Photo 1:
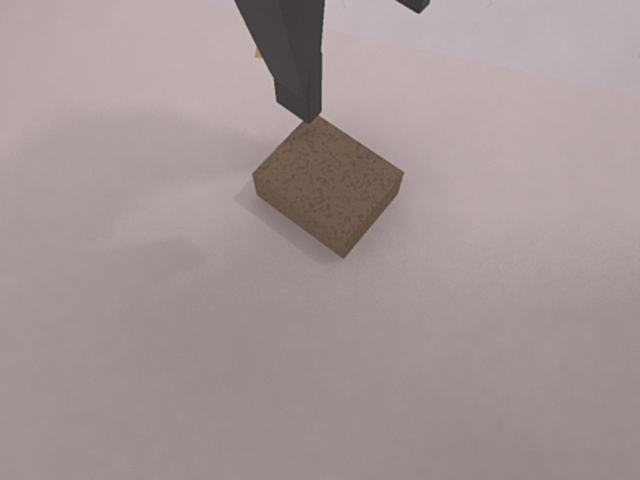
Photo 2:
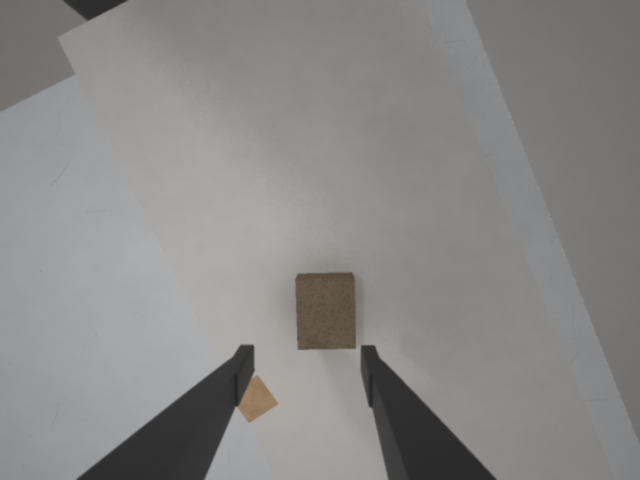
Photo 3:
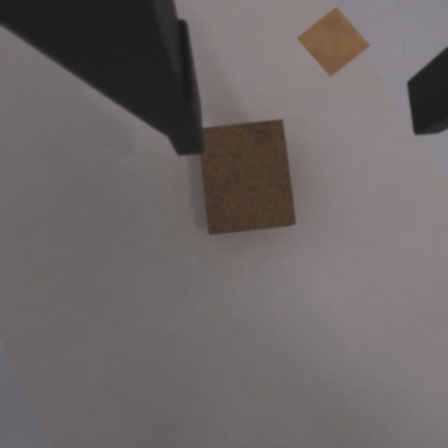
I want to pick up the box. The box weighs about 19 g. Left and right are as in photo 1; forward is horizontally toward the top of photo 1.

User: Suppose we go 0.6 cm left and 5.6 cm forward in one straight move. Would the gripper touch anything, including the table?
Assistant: No
